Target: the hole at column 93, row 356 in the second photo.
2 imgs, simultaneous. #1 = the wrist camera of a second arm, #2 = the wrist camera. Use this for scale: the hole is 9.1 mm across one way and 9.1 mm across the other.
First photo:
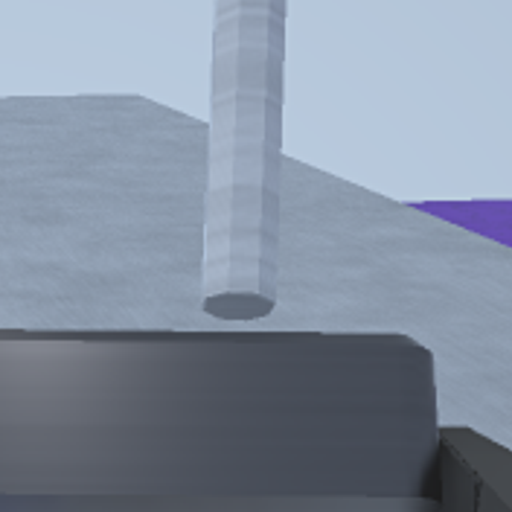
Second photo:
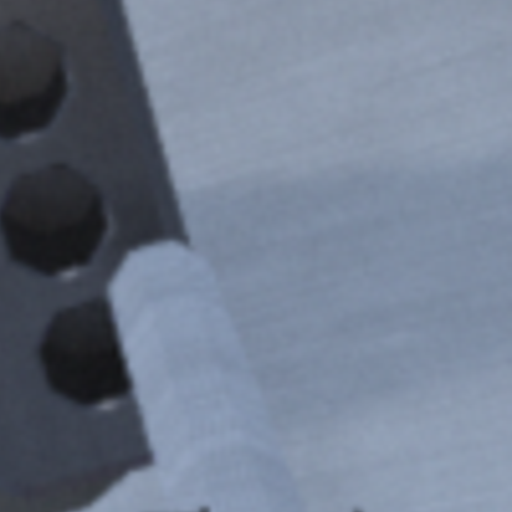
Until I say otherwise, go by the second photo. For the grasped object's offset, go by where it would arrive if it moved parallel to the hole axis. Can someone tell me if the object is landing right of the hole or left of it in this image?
It's landing right of it.

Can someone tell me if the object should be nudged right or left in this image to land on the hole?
It should be nudged left.

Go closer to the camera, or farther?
Farther.

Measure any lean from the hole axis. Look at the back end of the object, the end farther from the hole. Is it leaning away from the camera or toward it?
Away

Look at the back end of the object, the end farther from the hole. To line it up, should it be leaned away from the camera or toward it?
Toward it
